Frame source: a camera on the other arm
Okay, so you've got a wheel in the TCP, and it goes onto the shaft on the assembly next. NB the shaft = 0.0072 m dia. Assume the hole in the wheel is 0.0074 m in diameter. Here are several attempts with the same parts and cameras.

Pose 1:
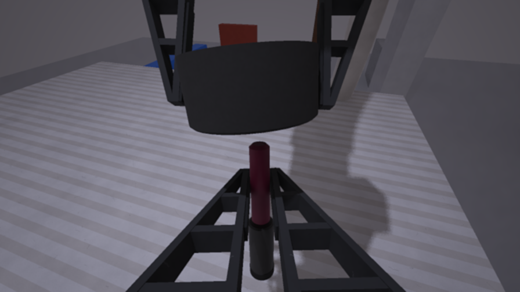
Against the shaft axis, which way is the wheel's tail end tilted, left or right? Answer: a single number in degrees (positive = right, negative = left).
-4

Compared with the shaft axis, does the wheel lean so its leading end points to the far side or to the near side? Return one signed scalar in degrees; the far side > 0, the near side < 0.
-1

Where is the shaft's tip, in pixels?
(259,143)

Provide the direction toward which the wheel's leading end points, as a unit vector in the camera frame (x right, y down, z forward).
[0.09, 0.94, 0.32]

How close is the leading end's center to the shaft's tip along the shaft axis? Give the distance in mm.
8.7 mm

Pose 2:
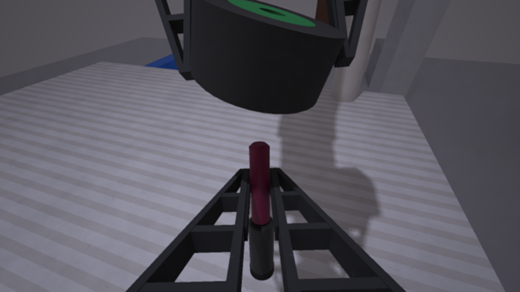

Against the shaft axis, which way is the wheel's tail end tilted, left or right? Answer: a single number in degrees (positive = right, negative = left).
14

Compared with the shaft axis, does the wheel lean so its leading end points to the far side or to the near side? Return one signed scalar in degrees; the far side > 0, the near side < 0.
20

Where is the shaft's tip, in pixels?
(259,143)

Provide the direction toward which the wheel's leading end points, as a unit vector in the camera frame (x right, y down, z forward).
[-0.23, 0.75, 0.62]

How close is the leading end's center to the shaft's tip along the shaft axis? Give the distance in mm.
20.1 mm

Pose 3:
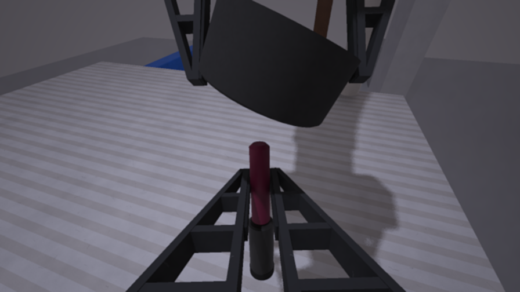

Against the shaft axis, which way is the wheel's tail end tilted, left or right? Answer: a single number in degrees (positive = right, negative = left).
25

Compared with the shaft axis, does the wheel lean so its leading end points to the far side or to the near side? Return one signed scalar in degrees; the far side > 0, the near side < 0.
10

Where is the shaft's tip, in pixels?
(259,143)

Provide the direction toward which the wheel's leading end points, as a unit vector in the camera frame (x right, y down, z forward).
[-0.40, 0.79, 0.46]

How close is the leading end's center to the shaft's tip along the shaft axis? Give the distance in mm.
16.6 mm

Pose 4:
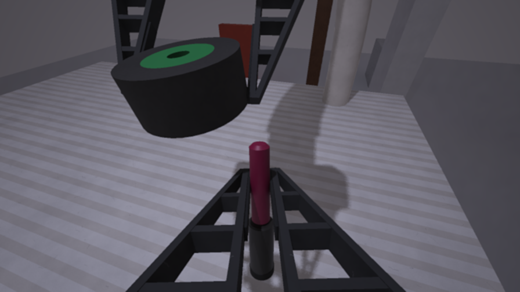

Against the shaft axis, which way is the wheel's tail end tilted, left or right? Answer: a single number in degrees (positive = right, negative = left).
-9

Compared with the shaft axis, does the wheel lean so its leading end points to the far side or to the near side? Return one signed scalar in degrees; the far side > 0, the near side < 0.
19

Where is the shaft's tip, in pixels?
(259,143)

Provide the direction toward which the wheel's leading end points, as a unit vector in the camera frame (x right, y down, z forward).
[0.12, 0.76, 0.64]

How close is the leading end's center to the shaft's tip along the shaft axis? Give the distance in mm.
10.7 mm

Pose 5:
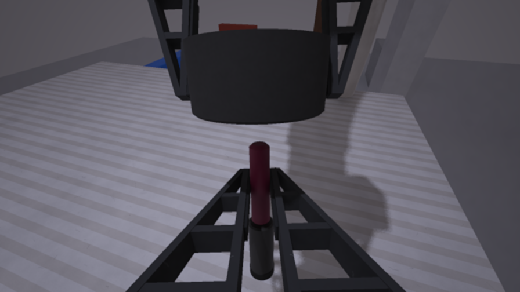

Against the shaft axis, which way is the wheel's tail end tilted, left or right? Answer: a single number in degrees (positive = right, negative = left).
0

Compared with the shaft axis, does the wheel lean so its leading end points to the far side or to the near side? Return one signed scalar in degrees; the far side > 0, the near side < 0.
0

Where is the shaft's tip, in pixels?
(259,143)

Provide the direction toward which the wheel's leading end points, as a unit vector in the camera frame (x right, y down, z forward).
[0.02, 0.94, 0.34]

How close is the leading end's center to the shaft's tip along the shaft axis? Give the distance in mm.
11.3 mm

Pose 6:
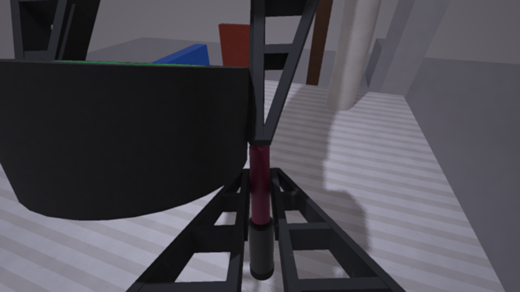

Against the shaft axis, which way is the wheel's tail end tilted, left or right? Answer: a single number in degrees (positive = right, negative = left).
3

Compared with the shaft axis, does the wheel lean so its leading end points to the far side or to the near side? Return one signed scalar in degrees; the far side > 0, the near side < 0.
3

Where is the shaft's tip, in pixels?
(259,143)

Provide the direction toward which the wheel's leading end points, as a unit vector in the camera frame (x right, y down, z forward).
[-0.04, 0.93, 0.37]

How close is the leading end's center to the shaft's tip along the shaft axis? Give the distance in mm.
5.3 mm

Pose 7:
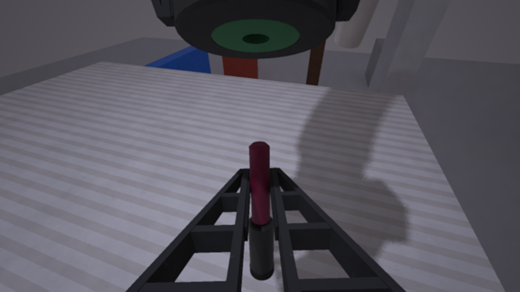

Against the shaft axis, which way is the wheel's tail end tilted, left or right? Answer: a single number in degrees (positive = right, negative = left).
1

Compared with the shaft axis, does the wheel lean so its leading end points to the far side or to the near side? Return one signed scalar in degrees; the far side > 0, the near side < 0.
-11

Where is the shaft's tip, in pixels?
(259,143)

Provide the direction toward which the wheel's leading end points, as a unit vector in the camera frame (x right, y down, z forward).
[0.01, 0.99, 0.15]

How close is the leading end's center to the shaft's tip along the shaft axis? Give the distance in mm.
31.3 mm

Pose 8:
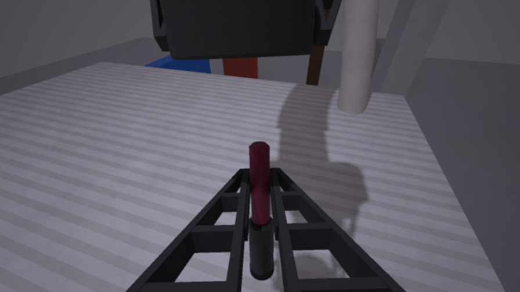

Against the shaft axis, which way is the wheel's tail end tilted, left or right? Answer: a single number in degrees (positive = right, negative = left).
-1

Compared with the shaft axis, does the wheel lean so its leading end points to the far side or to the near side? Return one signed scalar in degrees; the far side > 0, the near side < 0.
4

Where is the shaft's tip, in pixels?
(259,143)

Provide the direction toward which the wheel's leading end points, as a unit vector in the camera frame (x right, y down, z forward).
[0.04, 0.91, 0.41]

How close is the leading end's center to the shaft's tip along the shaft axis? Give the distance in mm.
27.1 mm
